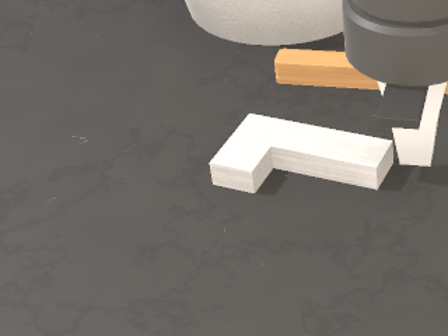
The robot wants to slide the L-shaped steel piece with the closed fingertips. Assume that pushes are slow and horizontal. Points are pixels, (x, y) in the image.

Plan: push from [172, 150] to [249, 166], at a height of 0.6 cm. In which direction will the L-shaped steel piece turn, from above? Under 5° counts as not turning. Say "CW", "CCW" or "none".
CCW
